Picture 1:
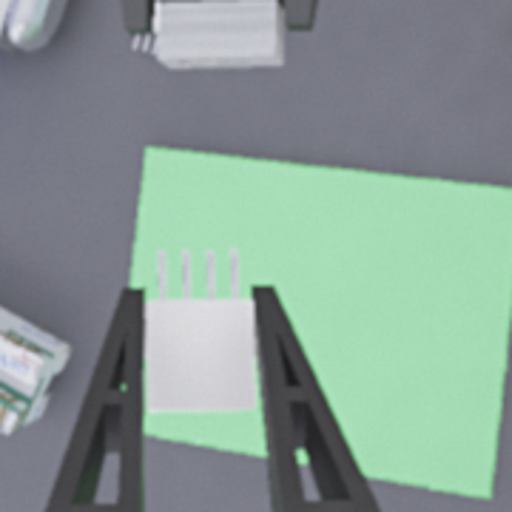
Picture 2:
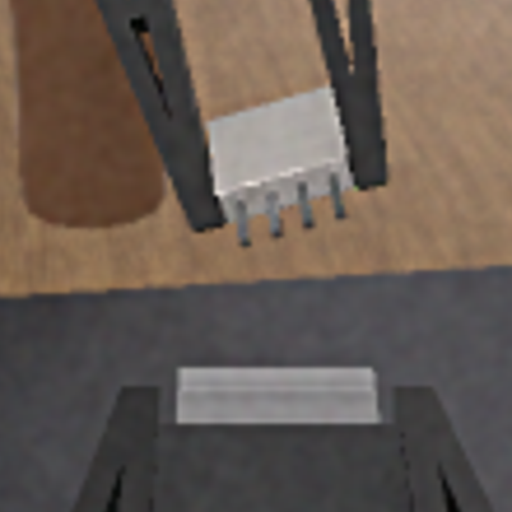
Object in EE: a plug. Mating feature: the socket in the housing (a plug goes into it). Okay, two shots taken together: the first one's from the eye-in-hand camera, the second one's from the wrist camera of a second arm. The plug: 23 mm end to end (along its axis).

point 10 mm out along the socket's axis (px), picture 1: [218, 128]
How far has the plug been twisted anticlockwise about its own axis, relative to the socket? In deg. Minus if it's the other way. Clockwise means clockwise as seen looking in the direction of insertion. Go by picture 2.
-17
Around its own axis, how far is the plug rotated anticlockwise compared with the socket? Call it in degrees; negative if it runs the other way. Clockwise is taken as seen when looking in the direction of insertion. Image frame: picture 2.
-17
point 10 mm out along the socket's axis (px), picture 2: [273, 337]
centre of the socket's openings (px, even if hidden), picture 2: [275, 400]
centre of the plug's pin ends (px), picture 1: [198, 250]
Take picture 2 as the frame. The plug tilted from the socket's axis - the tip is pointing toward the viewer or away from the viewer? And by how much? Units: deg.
away, 4°
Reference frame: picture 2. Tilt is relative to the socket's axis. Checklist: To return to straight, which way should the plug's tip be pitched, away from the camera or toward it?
The tip should be pitched 4° toward the camera.
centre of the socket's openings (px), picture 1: [220, 62]
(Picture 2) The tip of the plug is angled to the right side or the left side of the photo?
It is angled to the right side.
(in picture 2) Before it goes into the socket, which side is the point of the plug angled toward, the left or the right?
It's angled toward the right.
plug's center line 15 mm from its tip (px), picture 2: [280, 152]
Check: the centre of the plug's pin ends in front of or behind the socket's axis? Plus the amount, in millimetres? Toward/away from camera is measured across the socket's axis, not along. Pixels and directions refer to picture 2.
in front, 0.9 mm
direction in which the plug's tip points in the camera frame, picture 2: [0.06, 0.51, -0.86]
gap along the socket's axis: 28.0 mm
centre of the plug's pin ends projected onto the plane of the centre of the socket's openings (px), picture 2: [302, 390]
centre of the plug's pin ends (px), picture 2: [292, 229]
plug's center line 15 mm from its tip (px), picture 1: [200, 355]
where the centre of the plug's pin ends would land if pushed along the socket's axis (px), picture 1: [203, 60]
